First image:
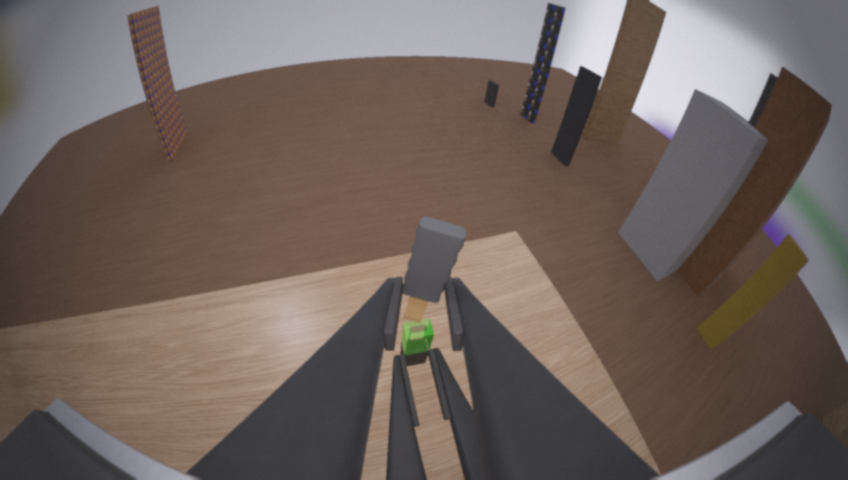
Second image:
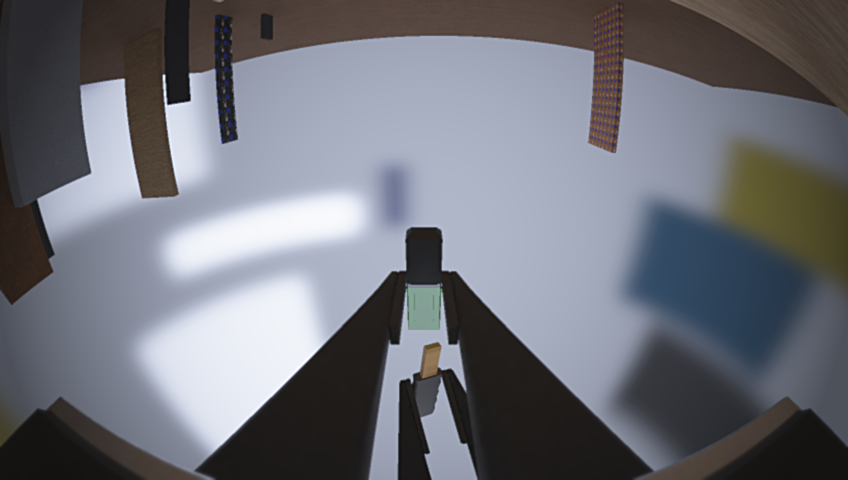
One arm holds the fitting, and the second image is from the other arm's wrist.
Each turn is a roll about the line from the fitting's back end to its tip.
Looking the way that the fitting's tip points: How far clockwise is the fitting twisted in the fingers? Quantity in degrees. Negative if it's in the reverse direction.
+12

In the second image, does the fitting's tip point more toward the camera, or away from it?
Toward
